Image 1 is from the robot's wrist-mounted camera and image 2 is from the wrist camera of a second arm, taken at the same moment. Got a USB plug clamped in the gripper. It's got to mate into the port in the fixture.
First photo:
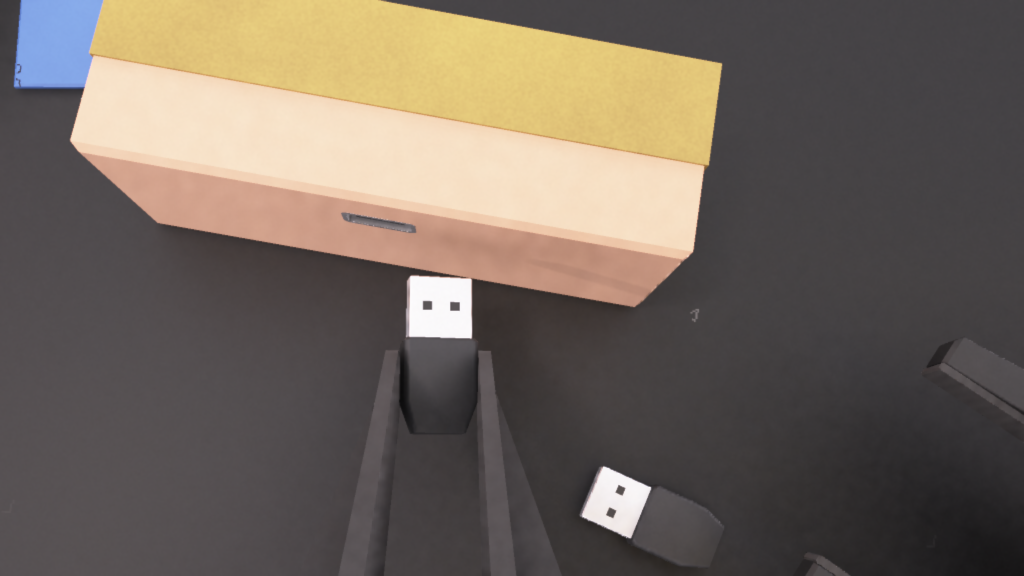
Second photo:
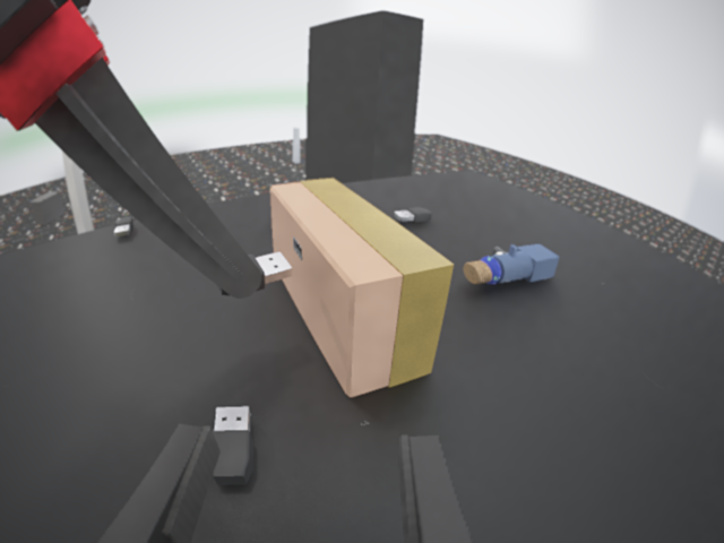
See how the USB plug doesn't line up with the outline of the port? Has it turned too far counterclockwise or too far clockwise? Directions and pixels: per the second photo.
clockwise

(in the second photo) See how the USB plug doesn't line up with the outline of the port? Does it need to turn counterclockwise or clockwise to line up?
counterclockwise

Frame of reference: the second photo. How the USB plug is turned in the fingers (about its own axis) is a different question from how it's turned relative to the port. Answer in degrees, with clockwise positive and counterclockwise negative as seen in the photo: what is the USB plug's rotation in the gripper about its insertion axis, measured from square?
+11°

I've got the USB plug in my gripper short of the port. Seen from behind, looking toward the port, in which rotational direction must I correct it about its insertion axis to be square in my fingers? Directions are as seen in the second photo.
Counter-clockwise

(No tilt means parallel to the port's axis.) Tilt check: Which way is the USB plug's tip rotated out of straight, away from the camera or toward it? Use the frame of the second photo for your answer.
The tip is rotated 8° away from the camera.

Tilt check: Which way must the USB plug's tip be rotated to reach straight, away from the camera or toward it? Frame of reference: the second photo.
The tip must be rotated 8° toward the camera.

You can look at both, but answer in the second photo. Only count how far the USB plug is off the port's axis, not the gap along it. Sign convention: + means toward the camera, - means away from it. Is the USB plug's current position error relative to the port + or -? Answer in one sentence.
The error is +.

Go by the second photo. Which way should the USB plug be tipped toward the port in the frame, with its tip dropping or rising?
dropping

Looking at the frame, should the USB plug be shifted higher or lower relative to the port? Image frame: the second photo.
Higher

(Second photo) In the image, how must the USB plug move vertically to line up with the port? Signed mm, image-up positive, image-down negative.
+5.8 mm

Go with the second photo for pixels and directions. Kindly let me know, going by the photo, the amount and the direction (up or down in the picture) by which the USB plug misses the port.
Down, 5.8 mm
